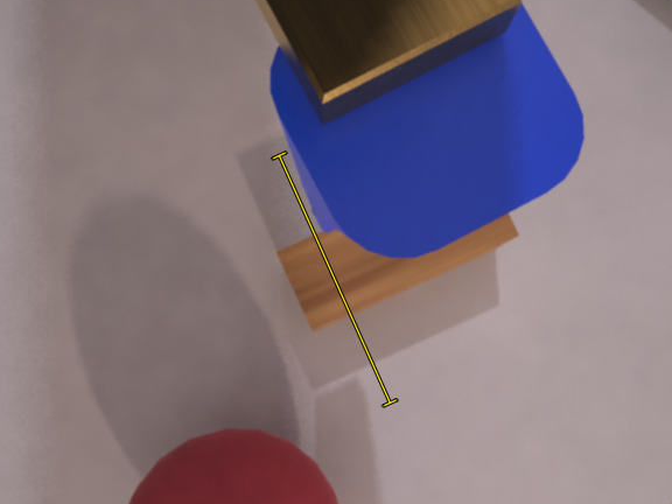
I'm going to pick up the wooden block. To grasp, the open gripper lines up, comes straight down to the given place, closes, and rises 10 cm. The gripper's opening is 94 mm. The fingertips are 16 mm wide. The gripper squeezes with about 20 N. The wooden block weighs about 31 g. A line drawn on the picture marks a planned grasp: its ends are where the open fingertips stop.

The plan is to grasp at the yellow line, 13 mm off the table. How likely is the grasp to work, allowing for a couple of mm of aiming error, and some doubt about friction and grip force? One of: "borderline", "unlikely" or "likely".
likely
